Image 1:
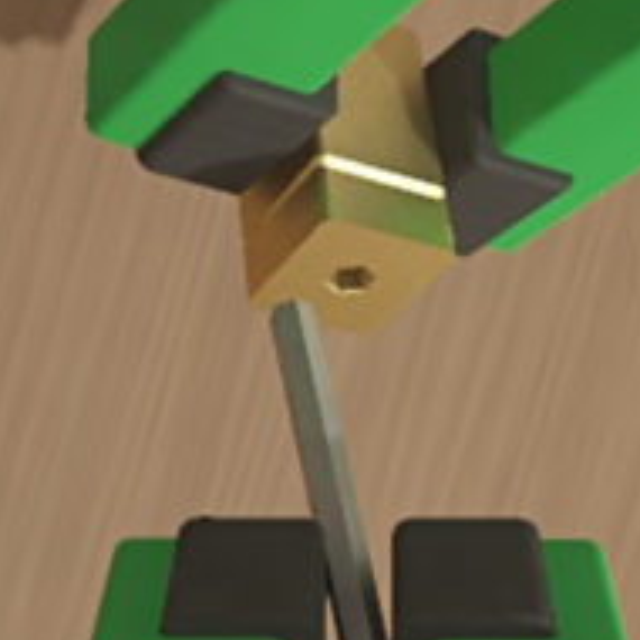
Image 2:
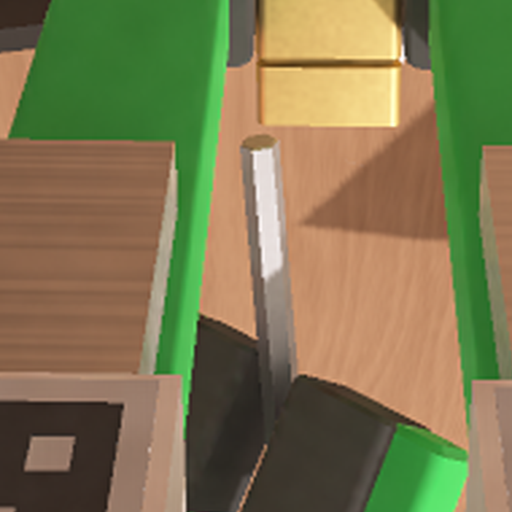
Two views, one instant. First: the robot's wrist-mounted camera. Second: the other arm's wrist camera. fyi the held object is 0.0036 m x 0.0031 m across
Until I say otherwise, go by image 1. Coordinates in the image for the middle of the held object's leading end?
[290, 310]

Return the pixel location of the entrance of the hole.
[351, 280]

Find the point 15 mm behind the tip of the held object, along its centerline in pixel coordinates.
[327, 480]

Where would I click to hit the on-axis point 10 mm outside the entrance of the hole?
[365, 387]

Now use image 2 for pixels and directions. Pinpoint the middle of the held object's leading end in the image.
[259, 140]

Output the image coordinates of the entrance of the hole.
[328, 93]

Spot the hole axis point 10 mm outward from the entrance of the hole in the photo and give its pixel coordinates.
[327, 196]

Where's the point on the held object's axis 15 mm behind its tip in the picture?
[272, 294]

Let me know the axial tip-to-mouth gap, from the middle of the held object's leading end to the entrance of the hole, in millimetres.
4.6 mm

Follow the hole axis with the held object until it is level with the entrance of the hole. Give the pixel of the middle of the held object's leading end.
[259, 93]

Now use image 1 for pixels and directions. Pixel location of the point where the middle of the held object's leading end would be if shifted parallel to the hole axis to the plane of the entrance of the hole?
[284, 261]

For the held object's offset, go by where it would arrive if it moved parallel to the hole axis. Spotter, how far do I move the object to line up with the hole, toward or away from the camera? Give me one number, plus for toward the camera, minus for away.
-3.7 mm

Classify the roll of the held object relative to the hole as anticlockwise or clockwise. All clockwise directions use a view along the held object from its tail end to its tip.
anticlockwise

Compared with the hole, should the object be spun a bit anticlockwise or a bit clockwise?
clockwise

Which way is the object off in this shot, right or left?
It's off to the left.

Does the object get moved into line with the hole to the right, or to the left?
right

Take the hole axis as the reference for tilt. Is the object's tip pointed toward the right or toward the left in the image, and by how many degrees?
Toward the left, 5°

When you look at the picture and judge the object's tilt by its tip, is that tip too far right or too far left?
The tip is too far left.

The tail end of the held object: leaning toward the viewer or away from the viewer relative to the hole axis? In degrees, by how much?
away, 1°

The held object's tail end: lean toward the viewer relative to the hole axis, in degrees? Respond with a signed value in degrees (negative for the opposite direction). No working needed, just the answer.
-1
